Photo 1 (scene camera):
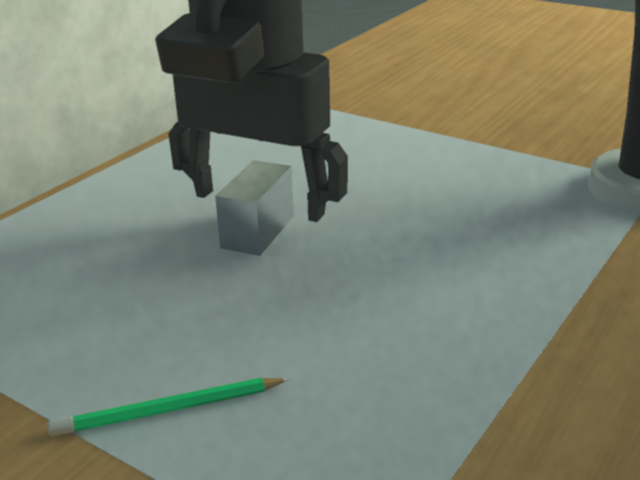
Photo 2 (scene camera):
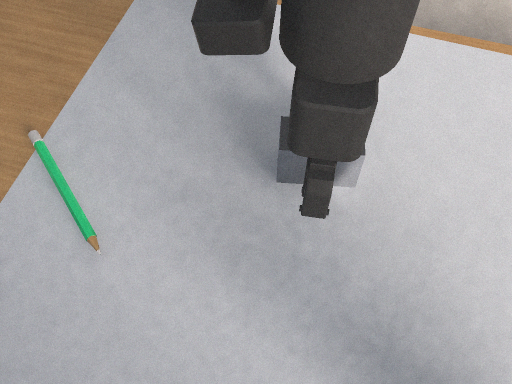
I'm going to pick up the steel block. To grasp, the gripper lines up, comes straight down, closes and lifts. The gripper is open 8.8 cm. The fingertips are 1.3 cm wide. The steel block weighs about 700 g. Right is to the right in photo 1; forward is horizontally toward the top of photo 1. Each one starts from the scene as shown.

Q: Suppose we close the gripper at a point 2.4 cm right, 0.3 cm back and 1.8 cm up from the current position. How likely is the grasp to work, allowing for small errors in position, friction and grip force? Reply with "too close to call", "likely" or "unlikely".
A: too close to call

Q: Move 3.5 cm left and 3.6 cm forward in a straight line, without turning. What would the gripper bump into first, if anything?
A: The steel block

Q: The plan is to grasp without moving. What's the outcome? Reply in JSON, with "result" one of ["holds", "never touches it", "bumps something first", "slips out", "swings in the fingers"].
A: {"result": "holds"}

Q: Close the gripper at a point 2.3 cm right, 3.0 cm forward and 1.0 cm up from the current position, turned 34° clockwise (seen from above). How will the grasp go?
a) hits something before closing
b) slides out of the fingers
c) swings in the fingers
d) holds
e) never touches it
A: b

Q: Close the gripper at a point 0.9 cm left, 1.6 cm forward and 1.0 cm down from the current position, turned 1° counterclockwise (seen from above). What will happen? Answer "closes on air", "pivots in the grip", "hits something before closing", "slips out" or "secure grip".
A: secure grip

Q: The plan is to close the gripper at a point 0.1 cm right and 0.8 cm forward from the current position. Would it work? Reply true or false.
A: true

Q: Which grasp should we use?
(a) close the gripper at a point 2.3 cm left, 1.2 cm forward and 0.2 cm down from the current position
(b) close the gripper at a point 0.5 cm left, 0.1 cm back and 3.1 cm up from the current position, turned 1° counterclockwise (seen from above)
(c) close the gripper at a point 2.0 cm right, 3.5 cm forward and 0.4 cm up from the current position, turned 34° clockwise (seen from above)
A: (a)

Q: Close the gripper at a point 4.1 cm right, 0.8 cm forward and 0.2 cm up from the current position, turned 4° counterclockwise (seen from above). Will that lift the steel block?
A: No

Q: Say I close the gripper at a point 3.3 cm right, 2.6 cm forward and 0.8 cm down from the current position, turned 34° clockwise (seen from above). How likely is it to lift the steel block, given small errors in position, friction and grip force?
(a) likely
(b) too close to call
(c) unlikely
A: c

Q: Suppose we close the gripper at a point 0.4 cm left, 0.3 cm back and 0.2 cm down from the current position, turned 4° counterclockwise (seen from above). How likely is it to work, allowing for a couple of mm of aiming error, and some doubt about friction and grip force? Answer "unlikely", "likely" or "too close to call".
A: likely

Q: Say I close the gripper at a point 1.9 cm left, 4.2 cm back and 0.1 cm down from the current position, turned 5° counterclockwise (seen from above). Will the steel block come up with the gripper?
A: No

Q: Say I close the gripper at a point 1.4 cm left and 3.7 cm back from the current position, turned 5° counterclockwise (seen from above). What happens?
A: A finger catches its edge, and pushes it aside.

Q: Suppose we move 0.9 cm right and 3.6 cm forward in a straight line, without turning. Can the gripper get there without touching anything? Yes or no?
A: Yes
